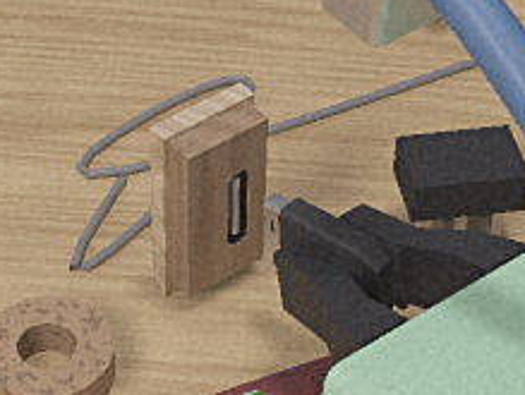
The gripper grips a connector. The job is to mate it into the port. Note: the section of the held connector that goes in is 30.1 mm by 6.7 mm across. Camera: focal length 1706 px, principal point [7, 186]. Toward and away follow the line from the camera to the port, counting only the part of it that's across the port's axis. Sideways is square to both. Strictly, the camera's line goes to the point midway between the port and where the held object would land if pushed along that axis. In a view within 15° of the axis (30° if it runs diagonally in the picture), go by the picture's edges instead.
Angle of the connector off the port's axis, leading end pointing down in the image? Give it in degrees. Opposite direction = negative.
11

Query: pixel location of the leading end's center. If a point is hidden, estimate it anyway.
[272, 232]

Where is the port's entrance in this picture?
[237, 208]

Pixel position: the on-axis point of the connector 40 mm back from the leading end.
[375, 289]

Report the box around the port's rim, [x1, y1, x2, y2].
[227, 171, 247, 244]

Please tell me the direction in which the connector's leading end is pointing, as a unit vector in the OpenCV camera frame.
[-0.66, -0.40, 0.64]

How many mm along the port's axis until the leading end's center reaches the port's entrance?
17.0 mm

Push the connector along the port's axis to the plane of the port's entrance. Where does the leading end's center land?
[237, 201]

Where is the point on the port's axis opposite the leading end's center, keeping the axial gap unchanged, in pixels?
[272, 238]

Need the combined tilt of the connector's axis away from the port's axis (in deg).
11°
